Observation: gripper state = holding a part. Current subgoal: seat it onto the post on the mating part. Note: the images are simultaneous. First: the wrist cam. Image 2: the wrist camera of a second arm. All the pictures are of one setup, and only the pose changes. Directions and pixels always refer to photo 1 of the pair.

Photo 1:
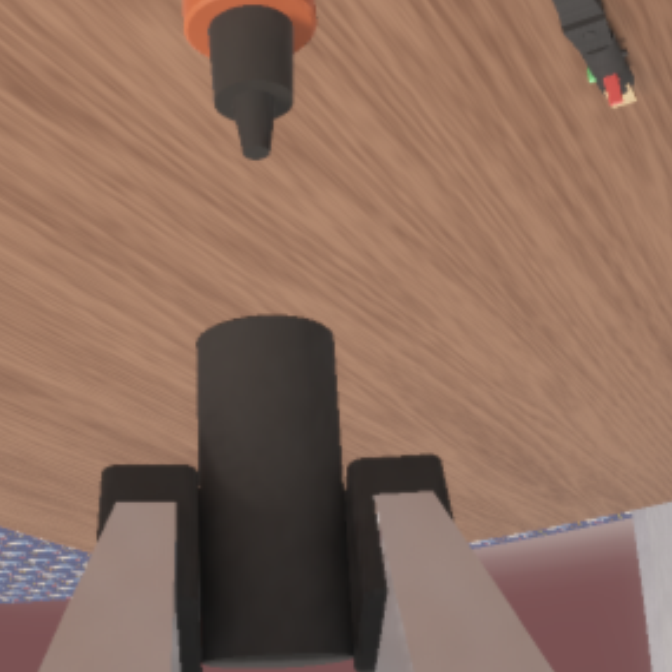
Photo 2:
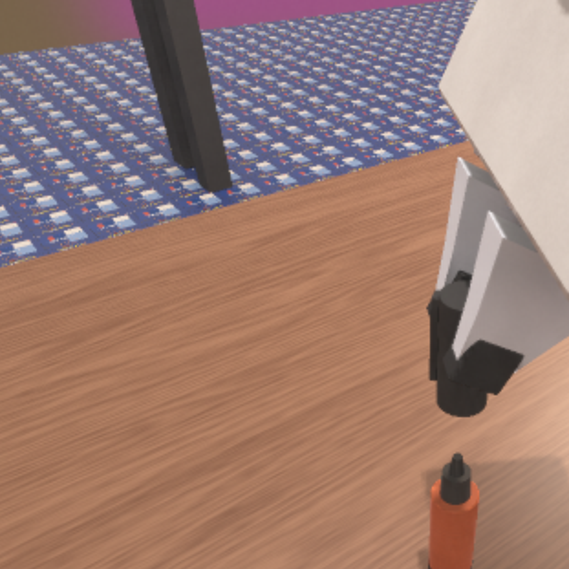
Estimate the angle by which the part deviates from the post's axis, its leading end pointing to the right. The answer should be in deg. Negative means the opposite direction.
0

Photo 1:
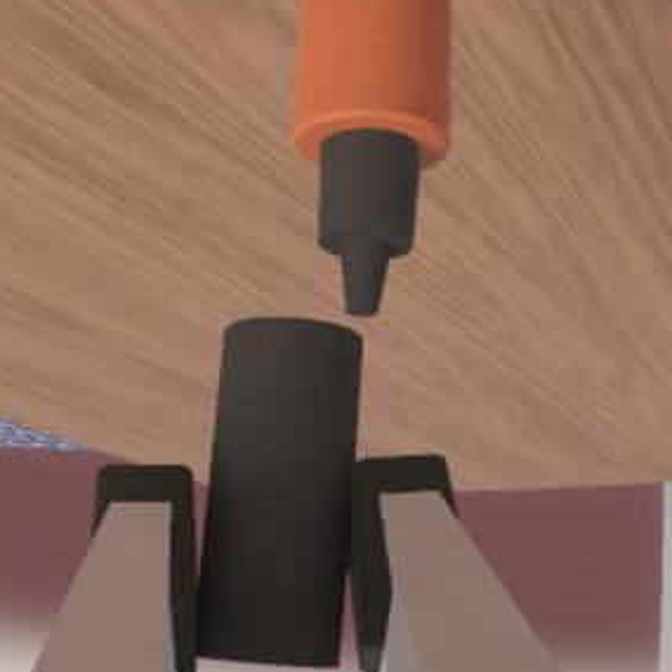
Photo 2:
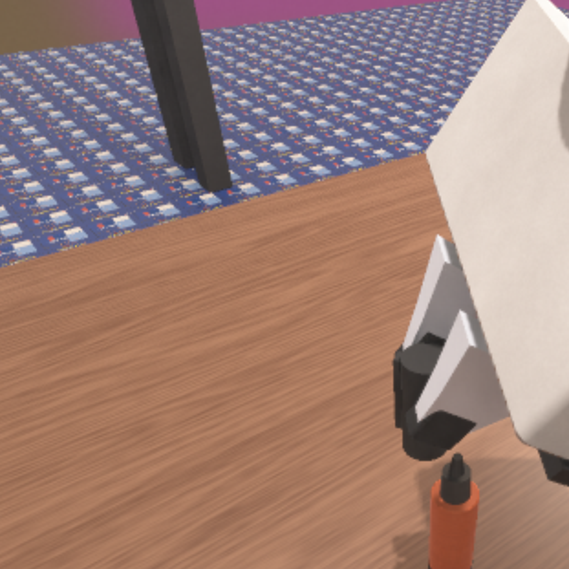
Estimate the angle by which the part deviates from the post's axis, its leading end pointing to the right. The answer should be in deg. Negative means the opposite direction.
0
